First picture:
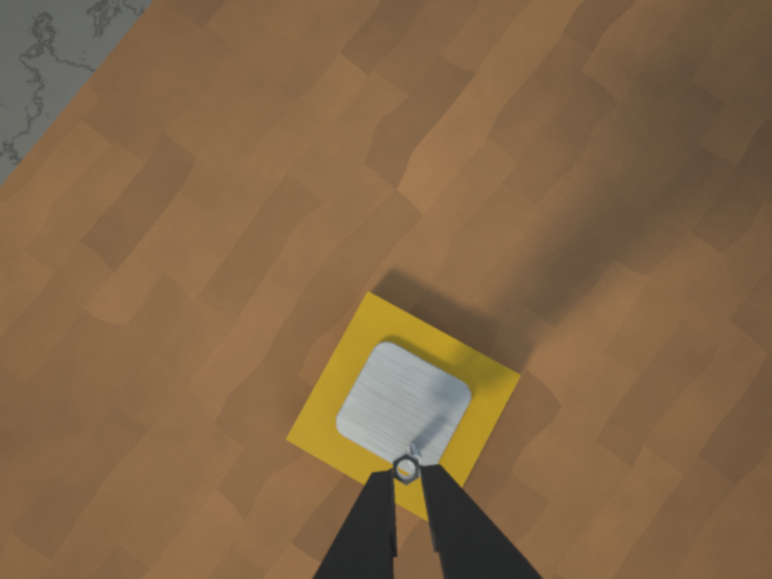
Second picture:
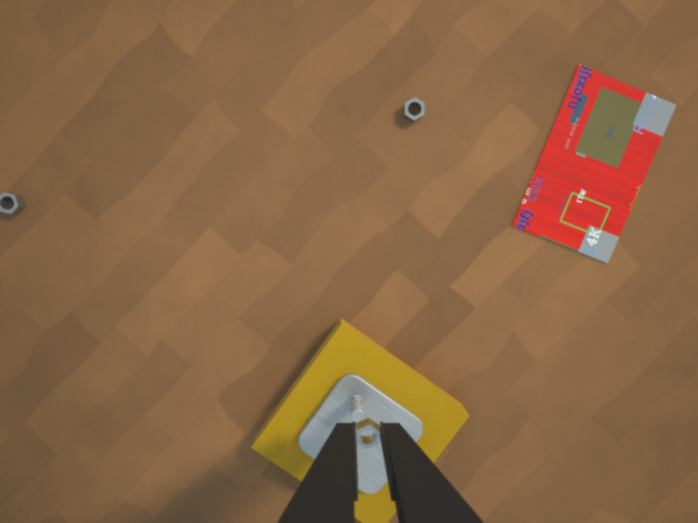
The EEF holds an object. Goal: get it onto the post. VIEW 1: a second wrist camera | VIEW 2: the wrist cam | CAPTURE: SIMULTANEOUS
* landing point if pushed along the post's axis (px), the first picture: (405, 459)
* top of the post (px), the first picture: (415, 462)
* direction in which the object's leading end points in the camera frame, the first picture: [0.05, 0.17, 0.98]
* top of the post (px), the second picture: (357, 416)
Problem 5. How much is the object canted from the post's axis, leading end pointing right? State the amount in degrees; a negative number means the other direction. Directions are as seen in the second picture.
0
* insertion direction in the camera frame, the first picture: [0.02, 0.07, 1.00]
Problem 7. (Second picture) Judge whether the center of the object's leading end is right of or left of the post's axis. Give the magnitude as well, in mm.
3.4 mm right
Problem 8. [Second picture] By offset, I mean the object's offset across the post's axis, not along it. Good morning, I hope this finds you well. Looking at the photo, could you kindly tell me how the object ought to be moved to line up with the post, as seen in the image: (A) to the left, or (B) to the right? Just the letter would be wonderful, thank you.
A
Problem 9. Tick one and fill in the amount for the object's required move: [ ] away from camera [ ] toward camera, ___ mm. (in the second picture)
Toward camera, 1.9 mm
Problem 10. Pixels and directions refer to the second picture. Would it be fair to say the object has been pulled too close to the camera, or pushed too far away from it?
pushed
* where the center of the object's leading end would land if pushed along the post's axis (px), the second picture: (365, 419)
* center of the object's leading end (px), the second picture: (366, 429)
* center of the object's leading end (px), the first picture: (406, 466)
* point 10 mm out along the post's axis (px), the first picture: (416, 471)
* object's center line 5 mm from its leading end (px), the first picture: (406, 469)
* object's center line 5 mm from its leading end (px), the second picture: (367, 436)
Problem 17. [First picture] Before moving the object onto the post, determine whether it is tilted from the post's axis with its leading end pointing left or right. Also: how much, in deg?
1° right
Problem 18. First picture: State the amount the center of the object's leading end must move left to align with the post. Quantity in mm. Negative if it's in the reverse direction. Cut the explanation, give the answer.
-3.6
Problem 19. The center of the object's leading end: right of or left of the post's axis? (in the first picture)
left
